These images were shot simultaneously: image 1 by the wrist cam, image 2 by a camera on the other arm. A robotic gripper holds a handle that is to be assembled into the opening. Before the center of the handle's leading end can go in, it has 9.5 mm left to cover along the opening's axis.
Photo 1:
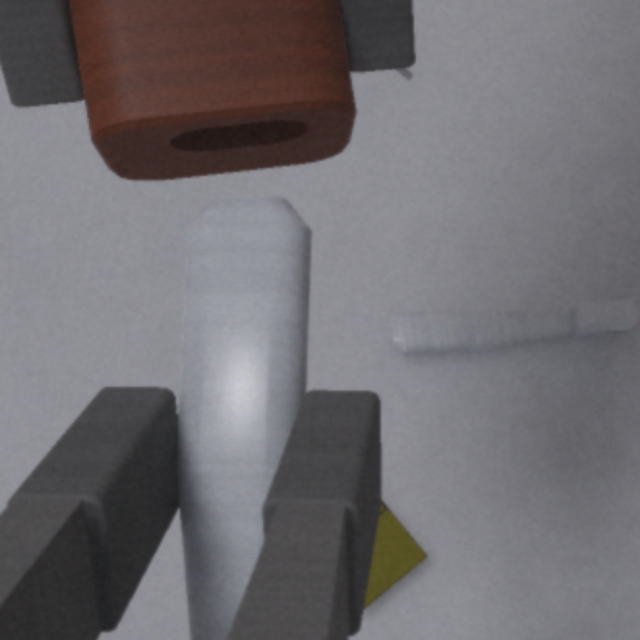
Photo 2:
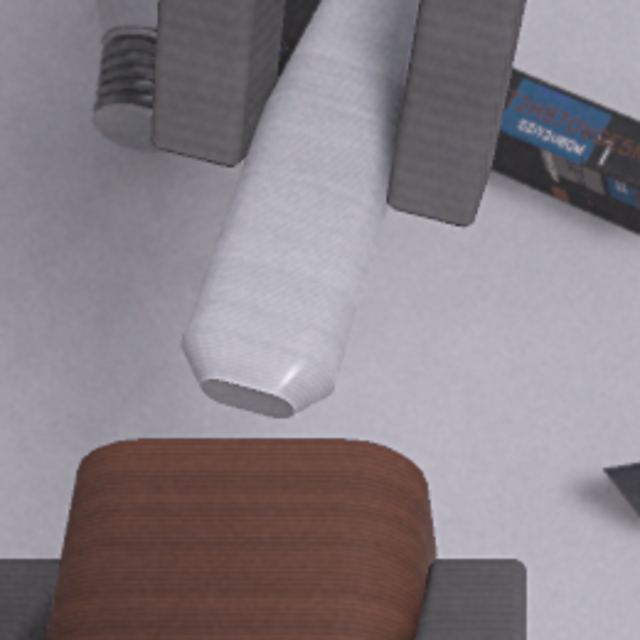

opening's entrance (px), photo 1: x=240, y=136
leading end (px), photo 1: x=251, y=201
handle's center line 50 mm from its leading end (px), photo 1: x=235, y=577
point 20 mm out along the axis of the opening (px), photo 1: x=263, y=280
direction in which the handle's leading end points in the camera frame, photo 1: [0.02, -0.99, 0.12]
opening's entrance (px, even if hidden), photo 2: x=243, y=487
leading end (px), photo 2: x=247, y=399
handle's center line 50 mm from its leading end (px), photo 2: x=363, y=42
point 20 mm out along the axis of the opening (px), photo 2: x=261, y=333
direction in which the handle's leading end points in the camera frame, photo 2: [-0.19, 0.90, -0.39]
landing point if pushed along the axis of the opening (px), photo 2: x=238, y=475
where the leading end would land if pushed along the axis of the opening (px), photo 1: x=240, y=131
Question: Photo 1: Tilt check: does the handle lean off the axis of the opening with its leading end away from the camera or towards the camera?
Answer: away
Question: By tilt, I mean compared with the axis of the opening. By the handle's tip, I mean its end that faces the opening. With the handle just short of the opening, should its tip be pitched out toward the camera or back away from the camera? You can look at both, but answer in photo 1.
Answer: Out toward the camera
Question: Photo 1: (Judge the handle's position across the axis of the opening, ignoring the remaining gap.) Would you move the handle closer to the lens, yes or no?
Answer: No
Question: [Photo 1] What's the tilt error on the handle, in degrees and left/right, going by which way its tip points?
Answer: 11° right
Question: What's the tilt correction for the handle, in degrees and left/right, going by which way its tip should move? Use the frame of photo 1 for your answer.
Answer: 11° left
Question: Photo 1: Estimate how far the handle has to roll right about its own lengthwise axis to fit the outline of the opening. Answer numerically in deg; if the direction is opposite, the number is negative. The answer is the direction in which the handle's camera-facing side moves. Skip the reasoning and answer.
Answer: +12
